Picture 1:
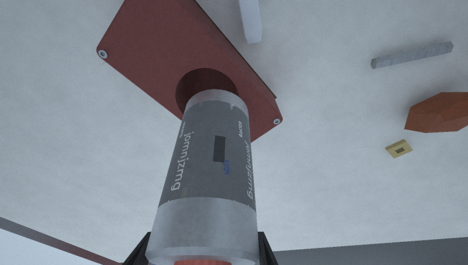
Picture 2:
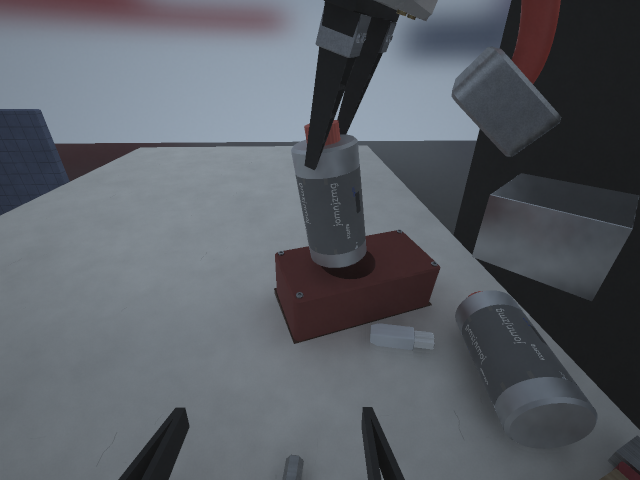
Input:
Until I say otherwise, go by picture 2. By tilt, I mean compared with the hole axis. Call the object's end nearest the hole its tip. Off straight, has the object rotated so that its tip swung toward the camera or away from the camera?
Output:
Toward the camera
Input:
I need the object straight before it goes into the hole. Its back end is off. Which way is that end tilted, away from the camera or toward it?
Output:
Away from the camera.
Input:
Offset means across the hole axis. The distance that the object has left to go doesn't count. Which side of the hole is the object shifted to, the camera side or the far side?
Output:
The camera side, 6.4 mm.
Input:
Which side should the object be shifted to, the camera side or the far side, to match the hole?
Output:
The far side, 6.4 mm.
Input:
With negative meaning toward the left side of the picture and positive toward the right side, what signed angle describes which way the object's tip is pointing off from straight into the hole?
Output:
+11°
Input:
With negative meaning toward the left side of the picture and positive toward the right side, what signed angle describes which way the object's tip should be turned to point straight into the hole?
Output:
-11°
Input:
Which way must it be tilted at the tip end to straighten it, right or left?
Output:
left
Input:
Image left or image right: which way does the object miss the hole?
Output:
Image left
